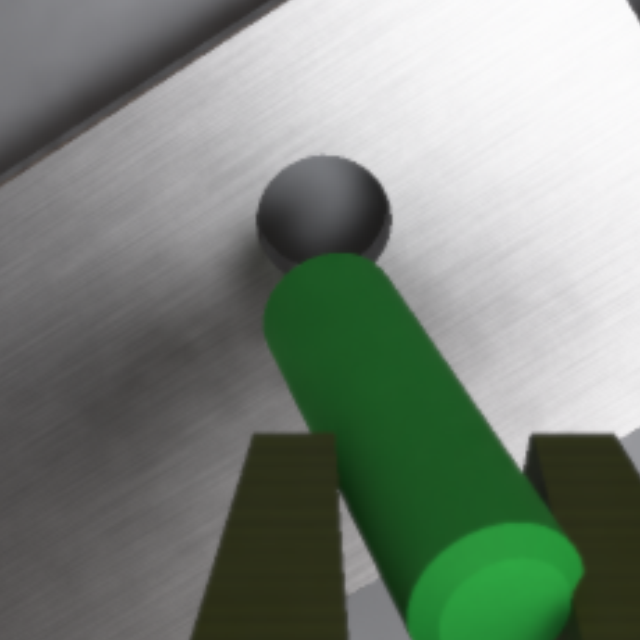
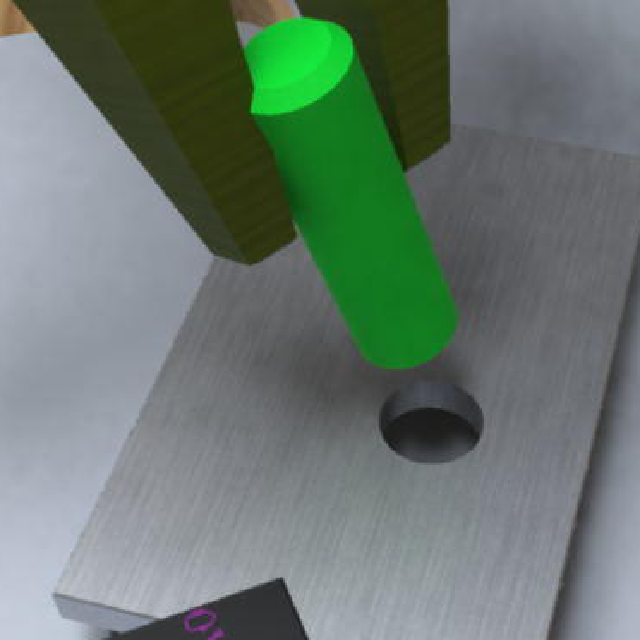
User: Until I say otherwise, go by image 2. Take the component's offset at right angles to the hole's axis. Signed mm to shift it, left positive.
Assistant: -3.6 mm
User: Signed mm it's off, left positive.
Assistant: 3.6 mm
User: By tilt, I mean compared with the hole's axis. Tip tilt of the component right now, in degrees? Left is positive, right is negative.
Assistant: -16°
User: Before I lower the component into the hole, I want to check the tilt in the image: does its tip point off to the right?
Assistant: Yes
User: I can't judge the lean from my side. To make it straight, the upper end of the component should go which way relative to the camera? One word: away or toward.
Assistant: away
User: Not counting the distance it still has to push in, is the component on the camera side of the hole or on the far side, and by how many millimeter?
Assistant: On the far side, 4.4 mm.
